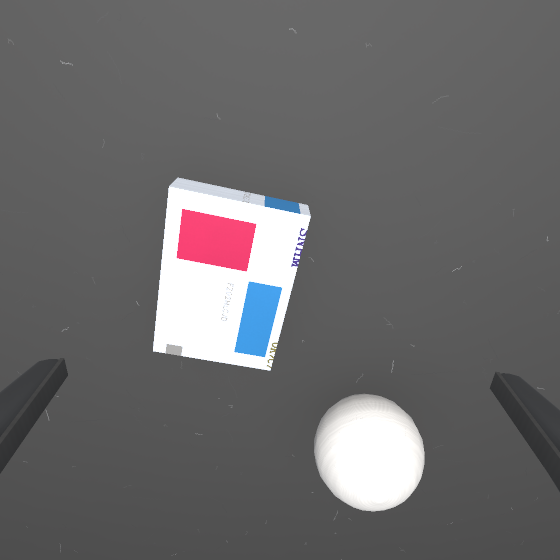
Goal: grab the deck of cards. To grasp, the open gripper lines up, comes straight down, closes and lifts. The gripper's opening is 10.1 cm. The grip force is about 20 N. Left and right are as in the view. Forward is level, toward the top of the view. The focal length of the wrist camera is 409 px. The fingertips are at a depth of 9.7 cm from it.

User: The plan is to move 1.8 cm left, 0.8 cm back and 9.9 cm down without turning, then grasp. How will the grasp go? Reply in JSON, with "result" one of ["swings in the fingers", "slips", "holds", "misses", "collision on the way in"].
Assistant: {"result": "holds"}

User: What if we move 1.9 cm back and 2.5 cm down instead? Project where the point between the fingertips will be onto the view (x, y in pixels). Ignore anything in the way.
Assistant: (281, 370)

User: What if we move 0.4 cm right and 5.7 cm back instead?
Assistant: (294, 523)

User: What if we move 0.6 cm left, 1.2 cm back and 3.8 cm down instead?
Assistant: (263, 328)

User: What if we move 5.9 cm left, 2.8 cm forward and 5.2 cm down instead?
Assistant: (95, 198)

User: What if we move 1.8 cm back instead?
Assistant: (282, 427)

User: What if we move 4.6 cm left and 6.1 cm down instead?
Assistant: (155, 266)

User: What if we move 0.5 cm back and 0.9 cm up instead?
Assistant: (283, 417)

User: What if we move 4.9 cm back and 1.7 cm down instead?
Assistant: (281, 458)
